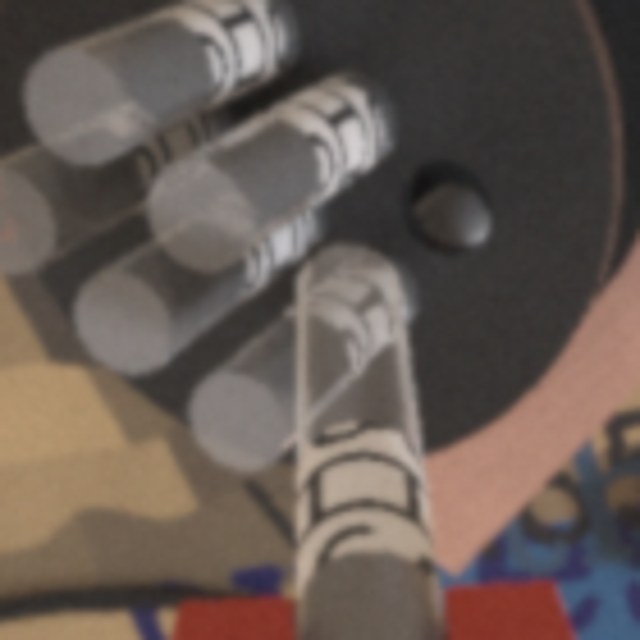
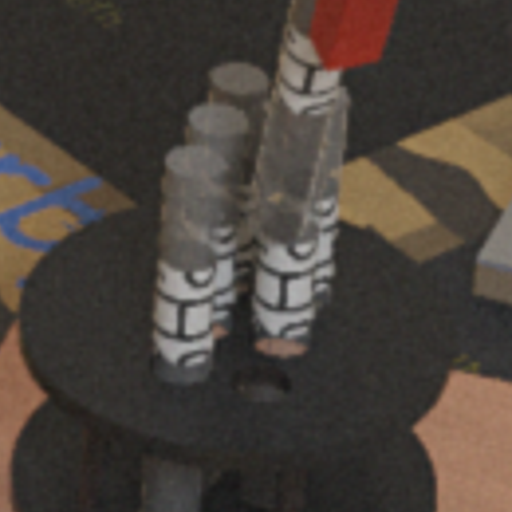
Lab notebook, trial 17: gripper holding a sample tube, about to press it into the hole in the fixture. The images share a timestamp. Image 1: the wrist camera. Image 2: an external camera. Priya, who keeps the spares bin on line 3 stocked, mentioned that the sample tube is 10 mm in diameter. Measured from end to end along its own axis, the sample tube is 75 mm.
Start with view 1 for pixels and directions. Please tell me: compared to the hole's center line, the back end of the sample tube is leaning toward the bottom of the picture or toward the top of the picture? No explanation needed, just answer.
Down
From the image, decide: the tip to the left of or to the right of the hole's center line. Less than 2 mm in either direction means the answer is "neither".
neither
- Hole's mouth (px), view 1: (445, 208)
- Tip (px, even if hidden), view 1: (348, 290)
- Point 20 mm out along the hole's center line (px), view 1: (389, 257)
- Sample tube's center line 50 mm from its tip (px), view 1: (366, 564)
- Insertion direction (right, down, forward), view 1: [0.24, -0.50, 0.83]
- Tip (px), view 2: (275, 223)
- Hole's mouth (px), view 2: (259, 382)
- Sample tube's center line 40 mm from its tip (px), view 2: (307, 79)
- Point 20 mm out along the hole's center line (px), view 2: (268, 285)
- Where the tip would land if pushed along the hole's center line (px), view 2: (261, 381)
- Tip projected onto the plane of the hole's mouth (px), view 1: (444, 205)
